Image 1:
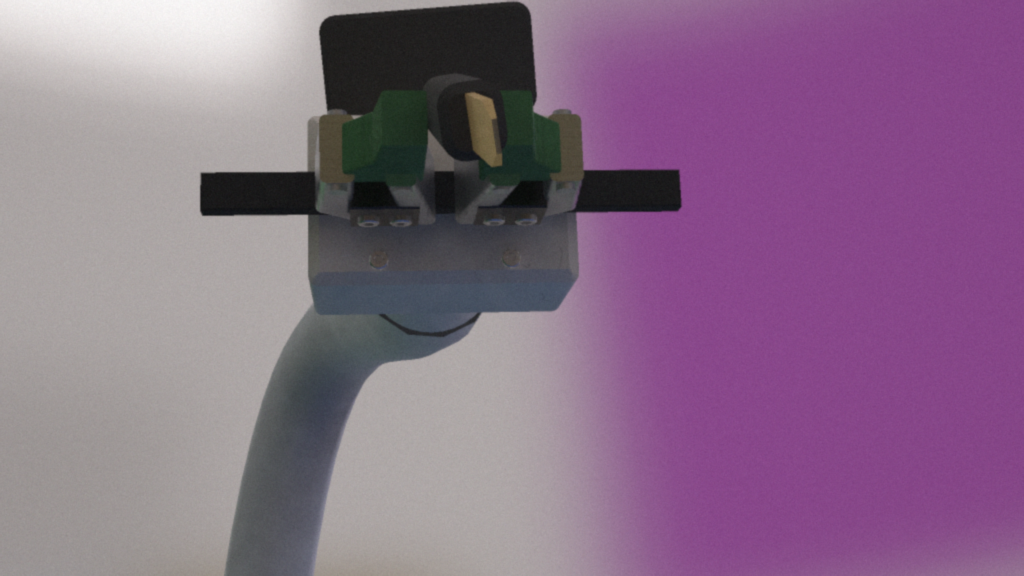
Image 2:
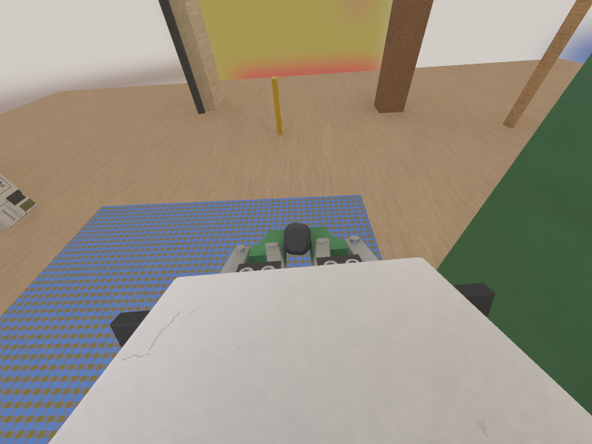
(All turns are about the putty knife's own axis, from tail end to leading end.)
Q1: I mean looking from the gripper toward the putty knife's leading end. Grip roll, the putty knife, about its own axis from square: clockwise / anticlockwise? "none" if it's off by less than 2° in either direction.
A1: clockwise
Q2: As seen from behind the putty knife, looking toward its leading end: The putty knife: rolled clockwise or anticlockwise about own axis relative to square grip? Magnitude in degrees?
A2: 8° clockwise
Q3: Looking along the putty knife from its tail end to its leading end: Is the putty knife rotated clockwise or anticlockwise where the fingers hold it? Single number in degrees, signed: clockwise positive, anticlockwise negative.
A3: 8
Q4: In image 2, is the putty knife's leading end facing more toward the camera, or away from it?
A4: away
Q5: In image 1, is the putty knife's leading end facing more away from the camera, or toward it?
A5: toward
